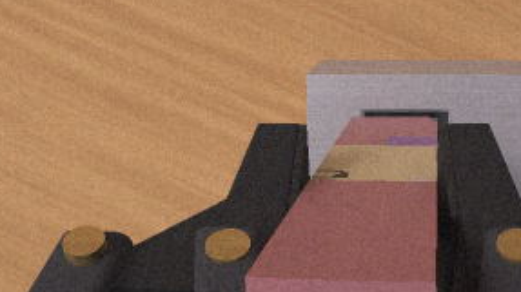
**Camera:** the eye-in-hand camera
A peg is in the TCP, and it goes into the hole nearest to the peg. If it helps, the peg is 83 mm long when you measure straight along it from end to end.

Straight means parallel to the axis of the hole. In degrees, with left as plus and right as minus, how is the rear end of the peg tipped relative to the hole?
+4°
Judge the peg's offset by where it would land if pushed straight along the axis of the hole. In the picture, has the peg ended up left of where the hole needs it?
Yes
